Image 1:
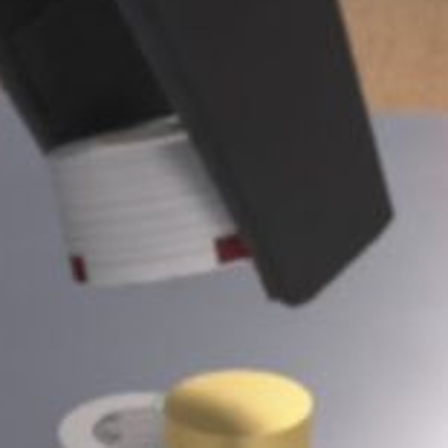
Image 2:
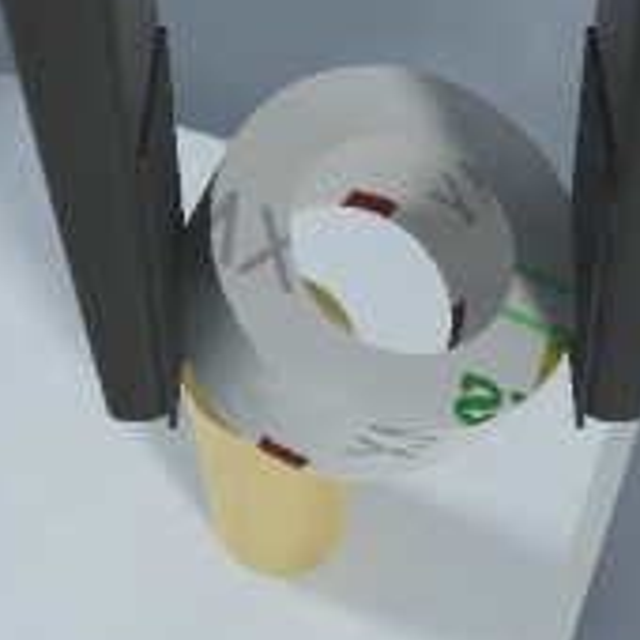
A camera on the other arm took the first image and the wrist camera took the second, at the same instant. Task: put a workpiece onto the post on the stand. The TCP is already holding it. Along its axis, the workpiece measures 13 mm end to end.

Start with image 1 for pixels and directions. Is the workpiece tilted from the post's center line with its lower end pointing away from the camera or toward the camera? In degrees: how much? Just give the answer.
Toward, 12 deg

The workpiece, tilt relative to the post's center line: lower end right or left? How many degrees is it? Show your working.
Lower end at [203, 250]
10 mm back along its center line: [184, 156]
If it were straight, that would be at [202, 159]
The difference has a component of 18.4 px left
At about 9.58 px/mm, that's 18.4 / 9.58 = 1.9 mm
Its top leans asin(1.9 / 10) = 11° that way, so its lower end points right
Answer: Right, 11 deg

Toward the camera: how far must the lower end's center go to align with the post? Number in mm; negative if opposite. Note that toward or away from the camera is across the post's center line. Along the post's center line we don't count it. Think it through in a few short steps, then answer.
Image 1: lower end at [203, 250], post at [237, 402]
Image 2: lower end at [348, 306], post at [268, 354]
Let g be the gap along the axis, d the offset away from image 1's camera, and s the offset to the right in image 1
s ≈ -3.4 mm
In image 1 it looks 15.5 mm out along the axis: 0.9 g + 0.43 d = 15.5
In image 2 it looks 3.3 mm out along the axis: 0.33 g - 0.66 d - 0.67 s = 3.3
Solving: g = 14.5 mm, d = 5.7 mm
Answer: 5.7
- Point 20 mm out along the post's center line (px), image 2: [262, 266]
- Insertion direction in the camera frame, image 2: [-0.03, 0.30, 0.95]
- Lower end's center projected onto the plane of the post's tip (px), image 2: [345, 366]
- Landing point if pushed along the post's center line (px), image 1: [204, 379]
